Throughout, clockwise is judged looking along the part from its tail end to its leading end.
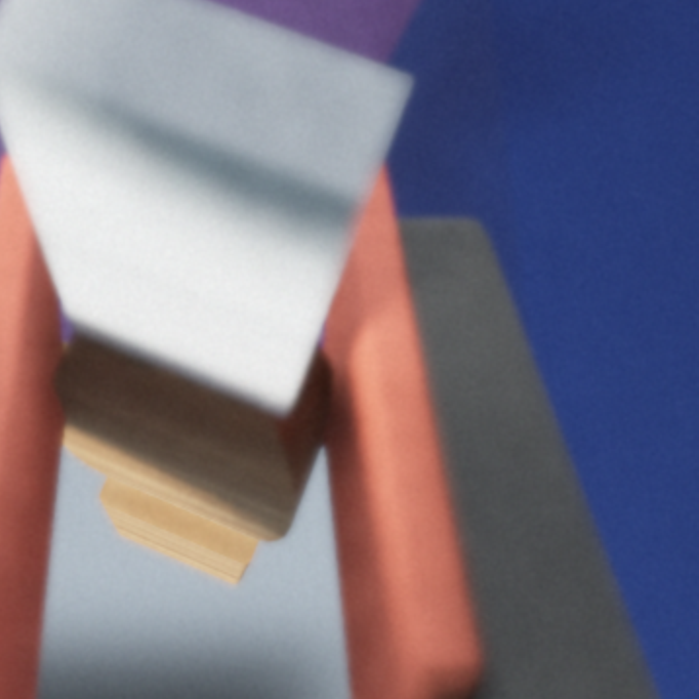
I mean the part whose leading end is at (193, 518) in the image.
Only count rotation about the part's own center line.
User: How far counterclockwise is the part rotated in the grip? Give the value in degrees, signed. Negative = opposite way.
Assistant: -23
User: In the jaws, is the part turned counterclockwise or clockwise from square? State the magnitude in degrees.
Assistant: 23° clockwise
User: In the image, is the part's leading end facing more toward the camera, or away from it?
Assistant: away
